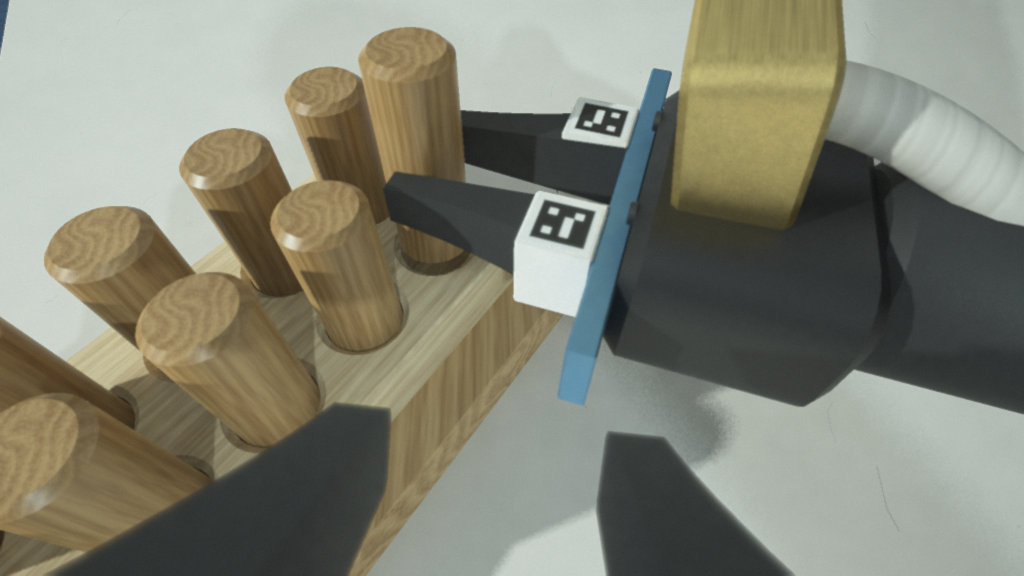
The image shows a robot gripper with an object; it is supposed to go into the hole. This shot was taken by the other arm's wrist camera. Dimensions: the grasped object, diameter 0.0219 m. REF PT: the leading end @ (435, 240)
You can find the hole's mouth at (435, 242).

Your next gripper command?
It's lined up and straight, so guide it straight in.
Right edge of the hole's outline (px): (470, 236)
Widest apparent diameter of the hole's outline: 72 px
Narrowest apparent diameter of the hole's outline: 54 px
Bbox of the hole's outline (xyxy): [399, 216, 471, 270]
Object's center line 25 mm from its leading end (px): (426, 180)
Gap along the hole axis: 1 mm
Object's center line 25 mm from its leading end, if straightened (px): (425, 182)
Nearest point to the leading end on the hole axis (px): (435, 240)
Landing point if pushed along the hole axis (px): (436, 242)
